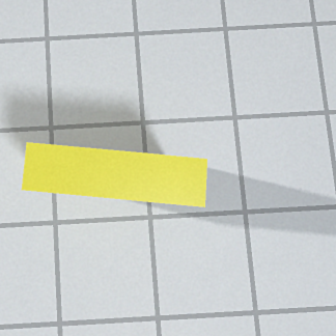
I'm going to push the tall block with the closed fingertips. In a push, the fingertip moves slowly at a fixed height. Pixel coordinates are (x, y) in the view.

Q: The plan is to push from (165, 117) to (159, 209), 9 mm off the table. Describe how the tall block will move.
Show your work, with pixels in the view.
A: In the view, it goes mostly down.
The center of mass is at (108, 170).
The push's line passes right of the center of mass.
Pushing down, right of the center of mass, turns it clockwise.
Answer: It slides, and turns clockwise by about 40° (seen from above).
